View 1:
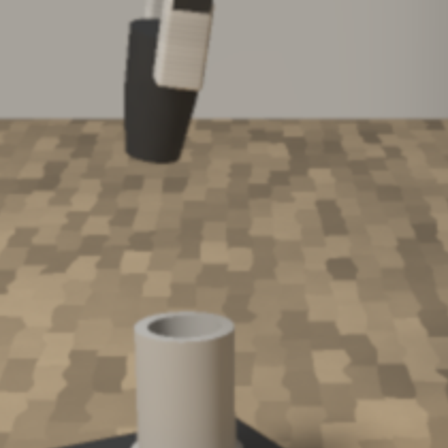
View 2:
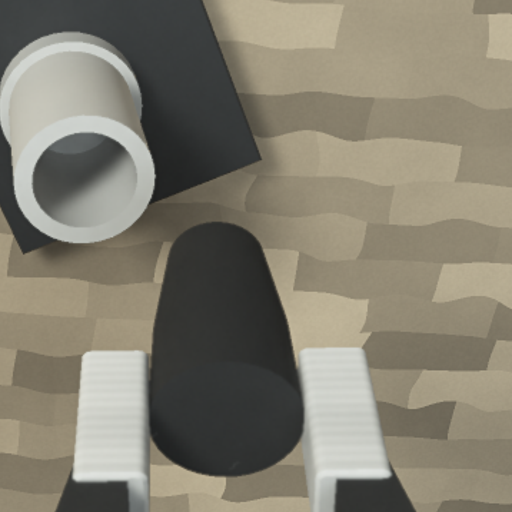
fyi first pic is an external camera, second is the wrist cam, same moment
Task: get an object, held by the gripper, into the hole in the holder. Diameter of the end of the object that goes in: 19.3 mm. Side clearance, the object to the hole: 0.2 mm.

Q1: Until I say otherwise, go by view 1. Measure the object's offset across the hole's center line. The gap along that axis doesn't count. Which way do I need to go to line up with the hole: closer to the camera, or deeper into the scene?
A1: Closer to the camera.

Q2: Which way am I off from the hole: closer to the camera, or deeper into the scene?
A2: Deeper into the scene.

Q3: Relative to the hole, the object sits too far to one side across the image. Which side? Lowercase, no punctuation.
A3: left

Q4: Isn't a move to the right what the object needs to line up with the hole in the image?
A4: Yes

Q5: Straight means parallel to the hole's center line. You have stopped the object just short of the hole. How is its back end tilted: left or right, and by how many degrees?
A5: Right, 8.8°

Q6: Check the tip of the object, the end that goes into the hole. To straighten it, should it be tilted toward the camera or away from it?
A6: Toward the camera

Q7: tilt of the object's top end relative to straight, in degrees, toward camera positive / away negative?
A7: +7.2°
